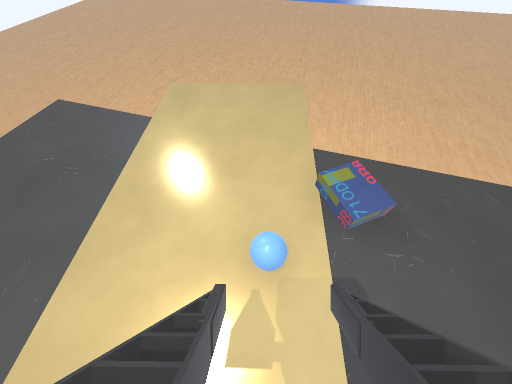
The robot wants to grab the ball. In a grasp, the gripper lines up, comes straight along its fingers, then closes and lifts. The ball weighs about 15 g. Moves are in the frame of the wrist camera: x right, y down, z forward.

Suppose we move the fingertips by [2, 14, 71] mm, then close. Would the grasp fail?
Yes

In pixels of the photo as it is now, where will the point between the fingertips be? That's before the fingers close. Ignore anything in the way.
[272, 271]

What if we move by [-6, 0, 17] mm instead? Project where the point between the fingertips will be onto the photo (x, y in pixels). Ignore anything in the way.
[266, 283]

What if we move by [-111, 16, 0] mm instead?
[85, 324]
